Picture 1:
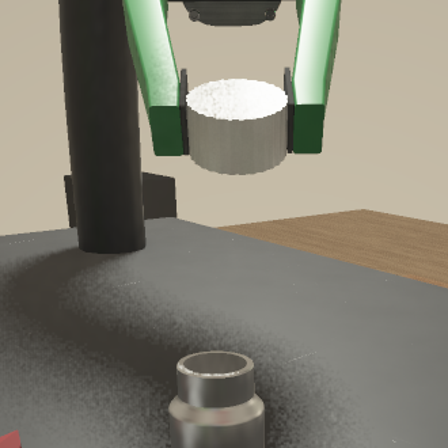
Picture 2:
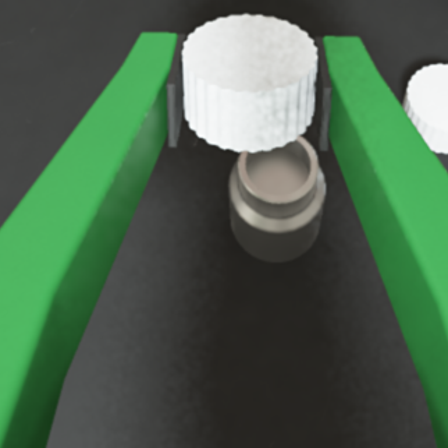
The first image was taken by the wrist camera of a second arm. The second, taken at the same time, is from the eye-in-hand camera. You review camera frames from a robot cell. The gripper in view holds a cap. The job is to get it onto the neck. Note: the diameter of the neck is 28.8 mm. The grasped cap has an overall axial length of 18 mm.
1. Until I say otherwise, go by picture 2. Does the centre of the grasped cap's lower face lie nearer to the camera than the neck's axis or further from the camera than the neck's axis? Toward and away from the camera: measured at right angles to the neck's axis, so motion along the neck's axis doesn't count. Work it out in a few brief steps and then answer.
Picture 2: lower end at (248, 106), neck at (278, 163)
Picture 1: lower end at (238, 152), neck at (215, 363)
Let g be the gap along the axis, d the offset away from picture 2's camera, and s the offset to the right in picture 2
s ≈ -9.3 mm
In picture 2 it looks 13.9 mm out along the axis: 0.45 g + 0.89 d + 0.04 s = 13.9
In picture 1 it looks 72.0 mm out along the axis: 0.94 g - 0.33 d + 0.02 s = 72.0
Solving: g = 70.0 mm, d = -19.4 mm
Answer: Nearer
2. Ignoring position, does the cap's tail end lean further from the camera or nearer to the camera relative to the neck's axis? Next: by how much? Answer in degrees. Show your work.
If it were straight, the cap would be seen about 31° from end-on
It's seen about 51° from end-on
Its tail end leans 51 - 31 = 20° further from the camera, so its lower end points nearer to the camera
Answer: Further, 20 degrees
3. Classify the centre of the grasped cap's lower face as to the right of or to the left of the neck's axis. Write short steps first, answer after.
Lower end at (248, 106), neck at (278, 163)
Gap along the axis ≈ 69.8 mm
Pushed straight on, it lands at (250, 214)
Its miss has a component of 26.6 px to the left
Scale that way ≈ 2.87 px/mm
Offset = 26.6 / 2.87 = 9.3 mm
Answer: Left
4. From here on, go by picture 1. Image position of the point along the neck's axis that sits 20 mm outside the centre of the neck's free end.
(213, 309)
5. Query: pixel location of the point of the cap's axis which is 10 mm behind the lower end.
(237, 122)
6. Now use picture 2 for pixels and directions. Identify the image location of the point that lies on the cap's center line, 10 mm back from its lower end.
(249, 75)
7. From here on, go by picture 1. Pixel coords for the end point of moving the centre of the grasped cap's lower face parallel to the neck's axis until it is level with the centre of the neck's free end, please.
(240, 346)
